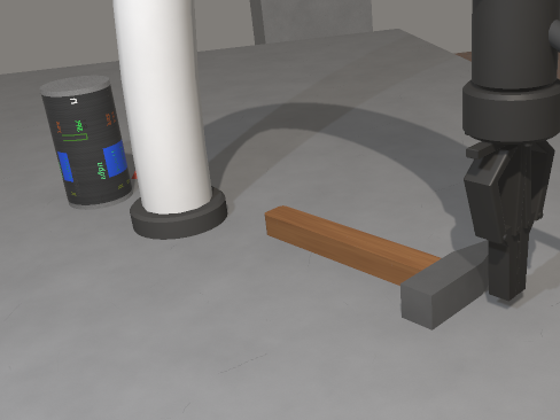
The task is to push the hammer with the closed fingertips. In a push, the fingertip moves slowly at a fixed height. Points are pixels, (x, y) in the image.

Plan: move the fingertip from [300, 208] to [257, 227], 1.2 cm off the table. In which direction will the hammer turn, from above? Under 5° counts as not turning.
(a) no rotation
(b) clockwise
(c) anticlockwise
c
